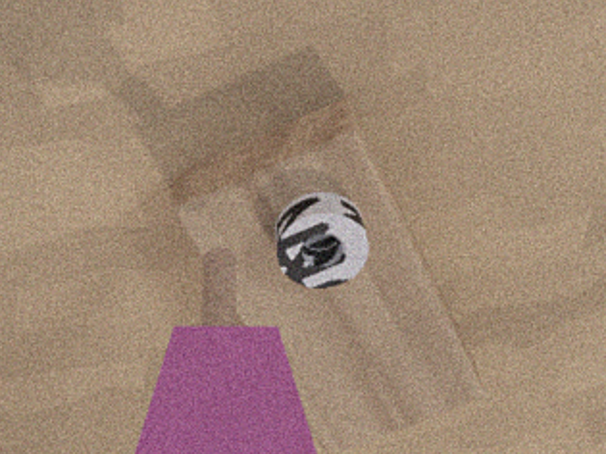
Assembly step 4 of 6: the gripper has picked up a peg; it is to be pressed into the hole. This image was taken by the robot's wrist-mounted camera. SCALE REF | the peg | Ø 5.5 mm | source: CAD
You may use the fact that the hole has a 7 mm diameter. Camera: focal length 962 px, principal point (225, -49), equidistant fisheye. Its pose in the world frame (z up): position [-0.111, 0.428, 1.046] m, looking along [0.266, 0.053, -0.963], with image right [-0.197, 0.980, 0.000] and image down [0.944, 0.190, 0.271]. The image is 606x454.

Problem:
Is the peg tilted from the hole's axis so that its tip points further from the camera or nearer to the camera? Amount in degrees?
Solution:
nearer, 9 degrees

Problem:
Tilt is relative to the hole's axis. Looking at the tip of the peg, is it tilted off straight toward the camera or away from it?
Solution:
Toward

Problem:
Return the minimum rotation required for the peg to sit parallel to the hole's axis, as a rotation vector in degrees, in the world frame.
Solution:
[2, -9, 0]

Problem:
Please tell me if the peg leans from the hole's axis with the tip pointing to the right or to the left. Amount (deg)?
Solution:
right, 1 degree

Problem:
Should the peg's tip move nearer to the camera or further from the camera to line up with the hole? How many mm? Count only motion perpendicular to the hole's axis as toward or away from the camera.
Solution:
further, 1.9 mm

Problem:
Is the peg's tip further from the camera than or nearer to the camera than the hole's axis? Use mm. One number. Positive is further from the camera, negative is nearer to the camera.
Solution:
-1.9

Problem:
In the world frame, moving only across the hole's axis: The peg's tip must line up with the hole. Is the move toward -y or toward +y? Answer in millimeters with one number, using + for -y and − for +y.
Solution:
-17.2
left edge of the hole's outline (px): (302, 253)
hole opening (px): (323, 251)
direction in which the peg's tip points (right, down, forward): [0.00, -0.42, 0.91]
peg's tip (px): (219, 258)
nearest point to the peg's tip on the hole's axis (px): (324, 260)

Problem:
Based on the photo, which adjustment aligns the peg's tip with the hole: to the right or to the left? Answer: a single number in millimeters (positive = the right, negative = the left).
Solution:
17.4

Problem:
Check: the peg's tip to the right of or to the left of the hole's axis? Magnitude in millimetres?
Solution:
left, 17.4 mm
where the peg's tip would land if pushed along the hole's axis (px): (220, 250)

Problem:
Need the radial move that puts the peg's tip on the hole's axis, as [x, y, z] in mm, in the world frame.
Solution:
[-3.0, 17.2, 0.0]
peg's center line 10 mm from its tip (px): (219, 301)
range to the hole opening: 16.6 cm
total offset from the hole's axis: 17.5 mm
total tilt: 9 degrees
